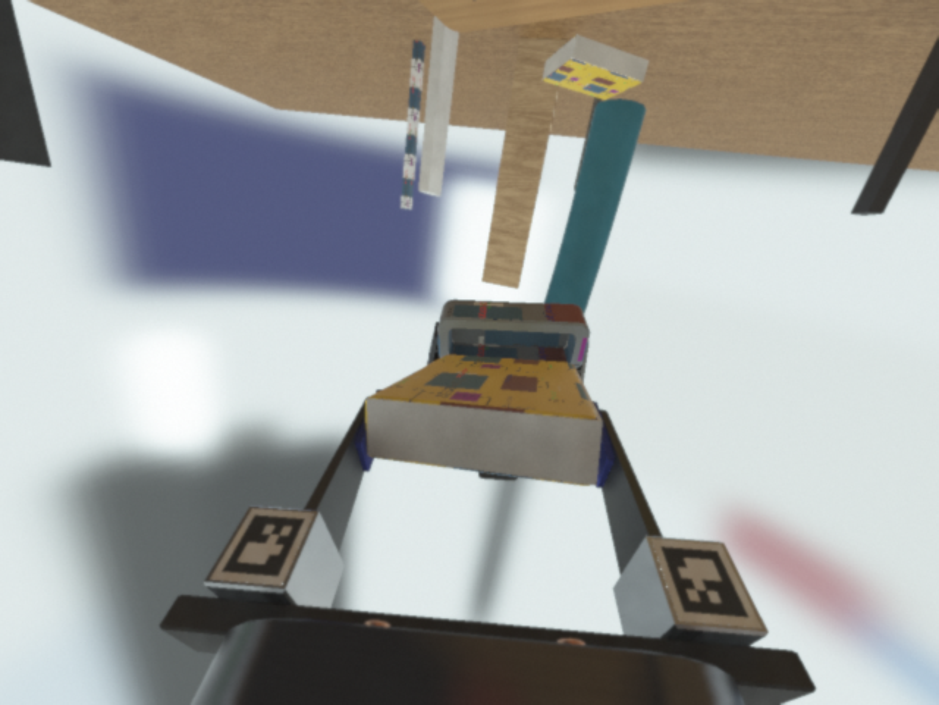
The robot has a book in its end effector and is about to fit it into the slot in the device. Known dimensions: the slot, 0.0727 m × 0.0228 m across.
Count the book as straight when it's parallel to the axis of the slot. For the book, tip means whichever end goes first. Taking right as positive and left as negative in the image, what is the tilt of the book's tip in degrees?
5.9°
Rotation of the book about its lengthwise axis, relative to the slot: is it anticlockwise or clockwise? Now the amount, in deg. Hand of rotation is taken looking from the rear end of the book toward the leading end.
2.7° anticlockwise
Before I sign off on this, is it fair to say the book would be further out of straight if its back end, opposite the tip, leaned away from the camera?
No
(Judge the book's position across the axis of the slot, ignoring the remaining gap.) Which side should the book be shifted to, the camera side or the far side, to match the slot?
The camera side, 6 mm.
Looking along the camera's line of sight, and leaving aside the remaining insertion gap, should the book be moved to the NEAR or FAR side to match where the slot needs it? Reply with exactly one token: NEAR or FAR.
NEAR
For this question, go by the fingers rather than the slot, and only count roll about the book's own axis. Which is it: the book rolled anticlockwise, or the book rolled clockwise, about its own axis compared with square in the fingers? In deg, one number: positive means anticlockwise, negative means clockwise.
0.6
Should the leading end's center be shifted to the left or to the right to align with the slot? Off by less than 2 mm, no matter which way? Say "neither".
right
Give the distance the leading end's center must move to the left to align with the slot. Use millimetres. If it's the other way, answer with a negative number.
-3
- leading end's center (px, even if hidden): (505, 377)
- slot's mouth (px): (510, 347)
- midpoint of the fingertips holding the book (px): (484, 409)
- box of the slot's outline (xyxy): [447, 327, 577, 365]
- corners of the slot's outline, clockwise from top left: (447, 327), (577, 333), (570, 365), (448, 359)
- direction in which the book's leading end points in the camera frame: [0.21, -0.14, 0.97]
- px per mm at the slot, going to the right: 1.7
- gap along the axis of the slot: 19 mm
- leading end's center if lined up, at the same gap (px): (511, 367)
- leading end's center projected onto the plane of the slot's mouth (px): (505, 356)
